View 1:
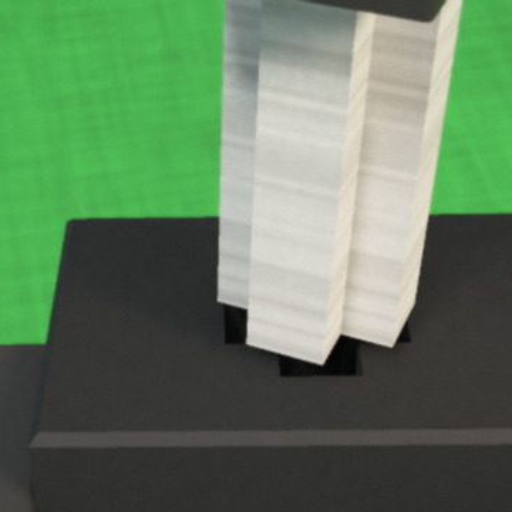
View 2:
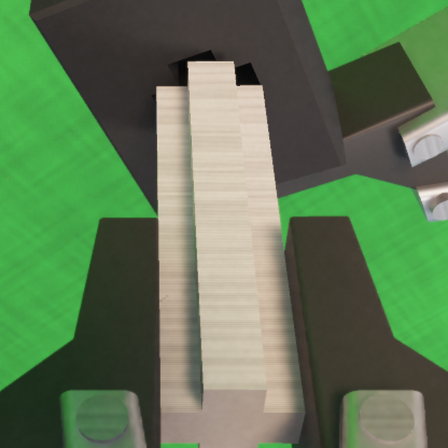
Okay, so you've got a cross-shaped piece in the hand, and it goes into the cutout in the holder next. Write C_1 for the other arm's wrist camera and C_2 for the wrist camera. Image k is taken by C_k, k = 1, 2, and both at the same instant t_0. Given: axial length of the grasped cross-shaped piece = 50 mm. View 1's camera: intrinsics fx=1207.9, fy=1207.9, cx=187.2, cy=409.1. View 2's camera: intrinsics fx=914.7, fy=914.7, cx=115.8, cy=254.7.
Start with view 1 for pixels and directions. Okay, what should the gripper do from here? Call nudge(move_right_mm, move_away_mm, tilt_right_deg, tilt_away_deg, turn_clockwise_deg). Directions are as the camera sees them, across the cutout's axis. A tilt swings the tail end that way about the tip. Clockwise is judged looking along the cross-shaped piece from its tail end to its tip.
nudge(0.0, 0.0, -2, 1, -23)
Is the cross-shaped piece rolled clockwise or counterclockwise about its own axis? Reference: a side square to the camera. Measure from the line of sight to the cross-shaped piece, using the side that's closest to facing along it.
Clockwise
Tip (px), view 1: (315, 302)
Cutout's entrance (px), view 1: (315, 319)
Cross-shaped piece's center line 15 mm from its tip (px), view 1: (331, 126)
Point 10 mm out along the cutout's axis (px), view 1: (321, 207)
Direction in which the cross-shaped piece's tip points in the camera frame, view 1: [0.00, 0.75, 0.66]
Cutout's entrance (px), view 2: (208, 95)
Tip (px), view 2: (208, 103)
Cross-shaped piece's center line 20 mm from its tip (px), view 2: (215, 210)
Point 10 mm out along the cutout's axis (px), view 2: (210, 146)
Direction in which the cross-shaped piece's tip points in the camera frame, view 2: [0.02, -0.75, 0.66]
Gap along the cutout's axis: 1.6 mm
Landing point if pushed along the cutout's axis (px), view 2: (208, 95)
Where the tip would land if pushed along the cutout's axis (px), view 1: (314, 319)
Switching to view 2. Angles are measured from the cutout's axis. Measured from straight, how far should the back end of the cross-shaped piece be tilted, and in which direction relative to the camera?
2°, away from the camera
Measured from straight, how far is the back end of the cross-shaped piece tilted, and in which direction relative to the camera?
2°, toward the camera
